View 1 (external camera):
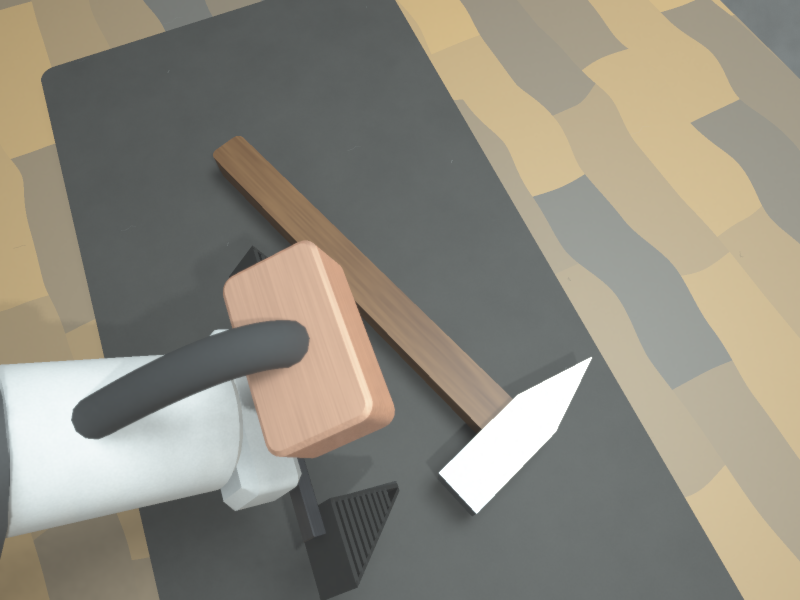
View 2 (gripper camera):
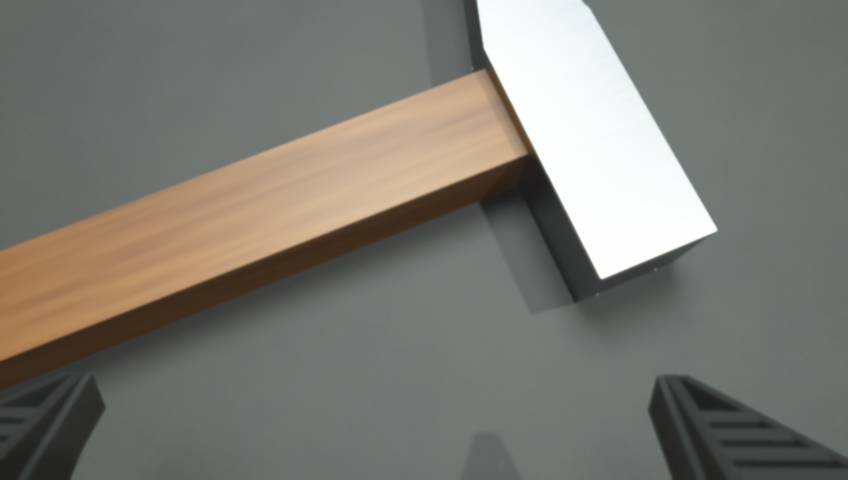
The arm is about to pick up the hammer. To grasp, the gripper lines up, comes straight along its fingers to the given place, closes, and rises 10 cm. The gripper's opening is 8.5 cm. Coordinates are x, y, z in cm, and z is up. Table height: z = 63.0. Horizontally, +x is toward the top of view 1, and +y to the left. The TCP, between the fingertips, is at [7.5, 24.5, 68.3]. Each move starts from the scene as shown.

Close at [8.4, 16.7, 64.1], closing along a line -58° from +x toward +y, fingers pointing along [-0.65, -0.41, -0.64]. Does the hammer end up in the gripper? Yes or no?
Yes

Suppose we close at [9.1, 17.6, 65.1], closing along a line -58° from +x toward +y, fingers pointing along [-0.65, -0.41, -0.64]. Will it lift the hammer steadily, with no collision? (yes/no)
yes

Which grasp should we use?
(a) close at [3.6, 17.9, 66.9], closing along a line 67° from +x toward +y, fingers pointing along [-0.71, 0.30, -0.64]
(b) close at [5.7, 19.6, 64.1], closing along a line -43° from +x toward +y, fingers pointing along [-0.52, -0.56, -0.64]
(b)

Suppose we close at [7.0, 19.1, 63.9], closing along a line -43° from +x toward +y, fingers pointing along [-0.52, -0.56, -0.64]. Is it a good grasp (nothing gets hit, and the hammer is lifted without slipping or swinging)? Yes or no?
Yes

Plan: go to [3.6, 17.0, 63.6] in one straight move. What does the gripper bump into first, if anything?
The hammer

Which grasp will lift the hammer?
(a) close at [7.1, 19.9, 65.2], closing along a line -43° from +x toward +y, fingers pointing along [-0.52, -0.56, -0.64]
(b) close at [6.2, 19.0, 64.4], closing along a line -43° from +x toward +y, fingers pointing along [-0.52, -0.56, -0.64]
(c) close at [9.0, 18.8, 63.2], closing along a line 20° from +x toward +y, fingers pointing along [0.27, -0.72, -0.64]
(b)

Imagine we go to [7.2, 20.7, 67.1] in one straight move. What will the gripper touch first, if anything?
Nothing

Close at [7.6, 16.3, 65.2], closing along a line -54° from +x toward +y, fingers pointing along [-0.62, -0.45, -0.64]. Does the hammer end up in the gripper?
No

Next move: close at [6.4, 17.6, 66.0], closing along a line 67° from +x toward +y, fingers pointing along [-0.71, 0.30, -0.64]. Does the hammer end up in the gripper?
No

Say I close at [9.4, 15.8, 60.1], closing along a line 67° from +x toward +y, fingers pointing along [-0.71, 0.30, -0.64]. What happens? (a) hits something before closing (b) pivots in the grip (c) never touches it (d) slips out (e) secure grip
a

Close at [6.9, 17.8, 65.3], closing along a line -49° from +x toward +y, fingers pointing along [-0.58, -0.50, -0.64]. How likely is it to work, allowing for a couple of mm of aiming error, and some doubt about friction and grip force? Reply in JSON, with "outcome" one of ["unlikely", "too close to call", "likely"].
{"outcome": "too close to call"}

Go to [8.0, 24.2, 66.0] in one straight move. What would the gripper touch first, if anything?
Nothing
